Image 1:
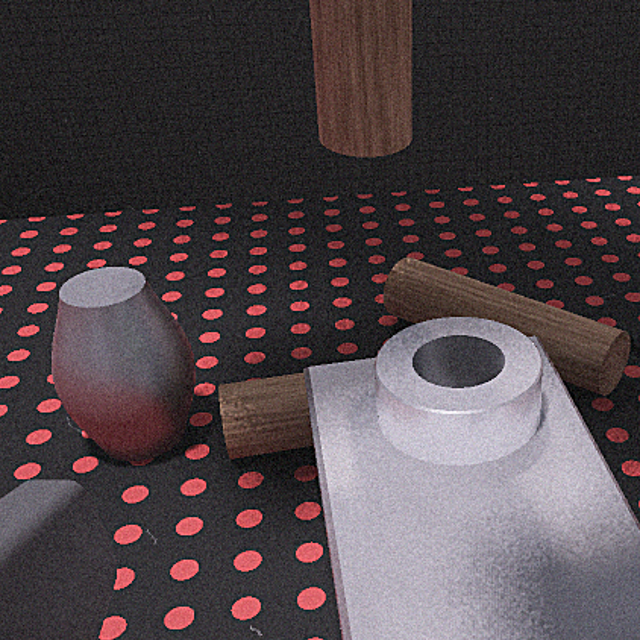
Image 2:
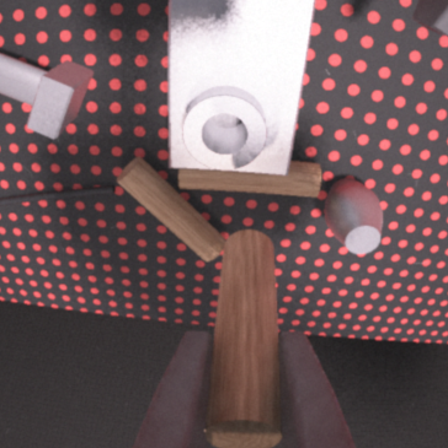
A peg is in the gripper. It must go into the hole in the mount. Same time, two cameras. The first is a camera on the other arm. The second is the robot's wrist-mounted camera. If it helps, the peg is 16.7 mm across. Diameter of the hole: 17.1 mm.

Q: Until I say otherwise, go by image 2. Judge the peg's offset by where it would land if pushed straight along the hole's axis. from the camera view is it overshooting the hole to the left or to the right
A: to the right

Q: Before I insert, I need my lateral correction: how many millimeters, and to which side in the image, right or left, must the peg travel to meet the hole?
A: 10 mm, left

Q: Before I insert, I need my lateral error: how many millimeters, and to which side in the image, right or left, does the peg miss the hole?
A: 10 mm, right

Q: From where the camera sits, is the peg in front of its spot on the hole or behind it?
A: behind

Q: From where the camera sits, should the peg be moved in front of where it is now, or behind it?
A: in front

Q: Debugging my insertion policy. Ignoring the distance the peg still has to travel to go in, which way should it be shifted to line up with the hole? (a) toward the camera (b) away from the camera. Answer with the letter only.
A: a

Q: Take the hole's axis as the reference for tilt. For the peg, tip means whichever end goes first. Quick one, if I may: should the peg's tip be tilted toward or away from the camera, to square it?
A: Toward

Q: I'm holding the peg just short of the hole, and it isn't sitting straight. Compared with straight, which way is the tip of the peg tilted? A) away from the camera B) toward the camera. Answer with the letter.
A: A
